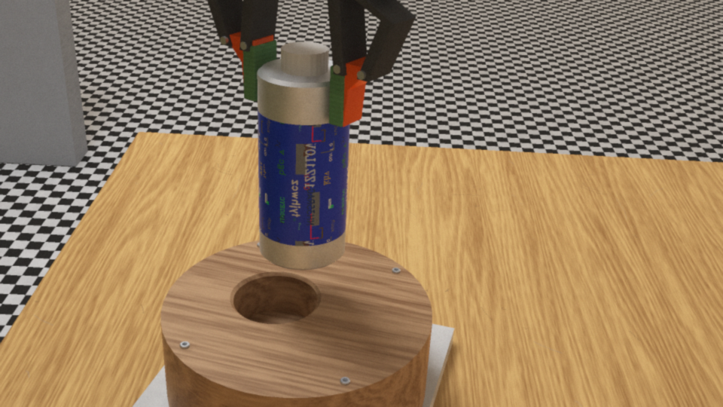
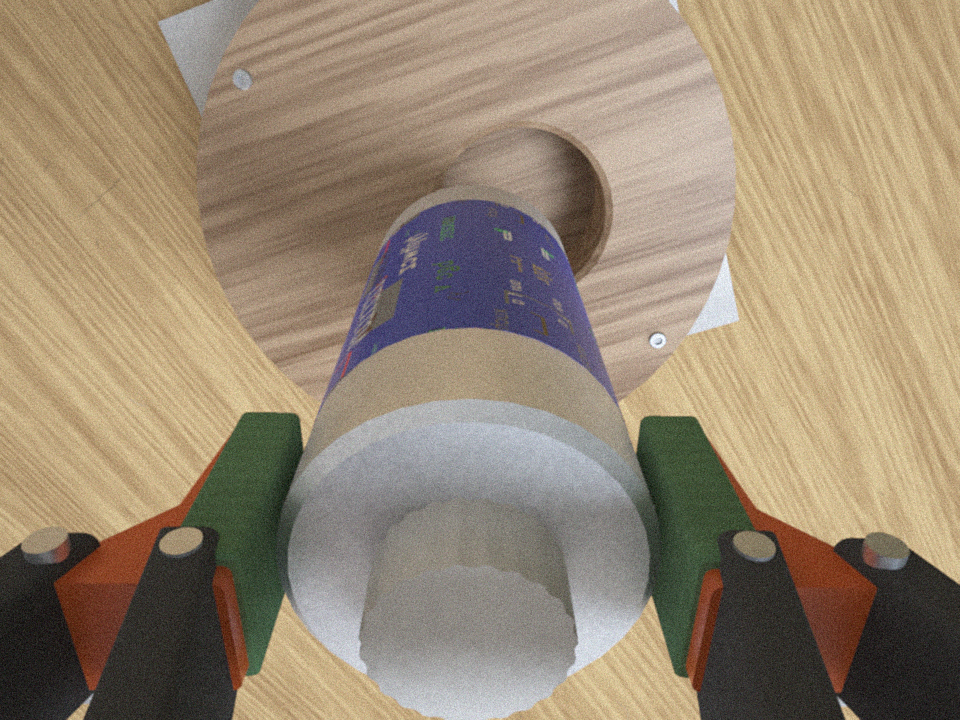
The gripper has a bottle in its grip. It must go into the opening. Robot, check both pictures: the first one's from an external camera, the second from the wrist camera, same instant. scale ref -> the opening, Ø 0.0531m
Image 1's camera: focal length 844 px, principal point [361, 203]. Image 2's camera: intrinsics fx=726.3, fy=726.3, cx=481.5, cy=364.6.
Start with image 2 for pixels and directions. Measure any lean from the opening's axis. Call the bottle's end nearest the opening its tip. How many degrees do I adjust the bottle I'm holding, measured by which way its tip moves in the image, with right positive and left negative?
2°
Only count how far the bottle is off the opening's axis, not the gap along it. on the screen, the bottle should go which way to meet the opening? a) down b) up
b
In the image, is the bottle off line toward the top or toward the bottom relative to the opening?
Toward the bottom
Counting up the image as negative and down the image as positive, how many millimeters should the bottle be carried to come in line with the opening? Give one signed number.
-8 mm
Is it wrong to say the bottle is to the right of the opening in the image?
Yes
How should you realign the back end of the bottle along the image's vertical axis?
Tilt it up
